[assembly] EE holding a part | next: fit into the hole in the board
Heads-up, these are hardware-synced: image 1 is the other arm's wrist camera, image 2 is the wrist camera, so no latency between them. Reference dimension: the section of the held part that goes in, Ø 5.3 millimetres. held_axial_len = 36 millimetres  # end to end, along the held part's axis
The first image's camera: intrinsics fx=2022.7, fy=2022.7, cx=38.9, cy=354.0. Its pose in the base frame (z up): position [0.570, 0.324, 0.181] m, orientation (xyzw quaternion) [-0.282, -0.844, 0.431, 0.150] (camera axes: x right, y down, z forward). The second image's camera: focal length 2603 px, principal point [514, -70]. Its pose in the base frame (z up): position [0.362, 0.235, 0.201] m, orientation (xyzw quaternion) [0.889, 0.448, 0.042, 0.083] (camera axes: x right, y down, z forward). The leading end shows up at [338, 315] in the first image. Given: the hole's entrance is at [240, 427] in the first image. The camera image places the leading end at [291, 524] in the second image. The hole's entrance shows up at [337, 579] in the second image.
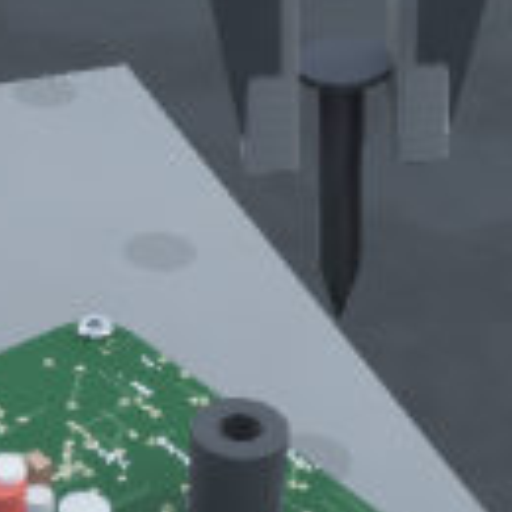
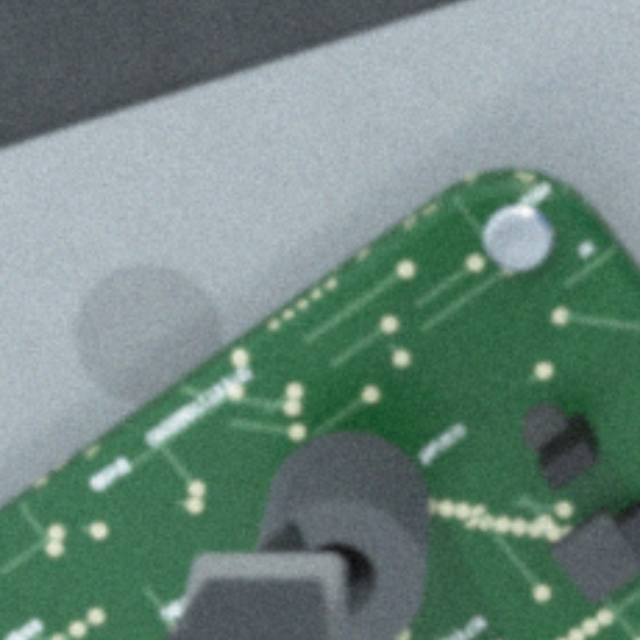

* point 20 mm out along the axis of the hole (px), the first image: [251, 301]
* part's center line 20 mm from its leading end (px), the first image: [340, 180]
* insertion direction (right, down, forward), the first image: [-0.01, 0.81, 0.58]
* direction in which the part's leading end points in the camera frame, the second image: [0.00, -0.27, 0.96]
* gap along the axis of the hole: 16.5 mm
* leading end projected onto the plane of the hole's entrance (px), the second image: [310, 433]
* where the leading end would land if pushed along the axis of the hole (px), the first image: [326, 418]
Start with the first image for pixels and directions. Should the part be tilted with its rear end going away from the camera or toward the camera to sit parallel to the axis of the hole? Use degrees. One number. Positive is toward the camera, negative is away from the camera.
-1
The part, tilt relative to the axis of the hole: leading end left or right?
right
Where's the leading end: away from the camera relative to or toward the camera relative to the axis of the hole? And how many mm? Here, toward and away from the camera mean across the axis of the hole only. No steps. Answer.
3.9 mm away
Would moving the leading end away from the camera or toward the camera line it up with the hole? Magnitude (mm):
3.9 mm toward
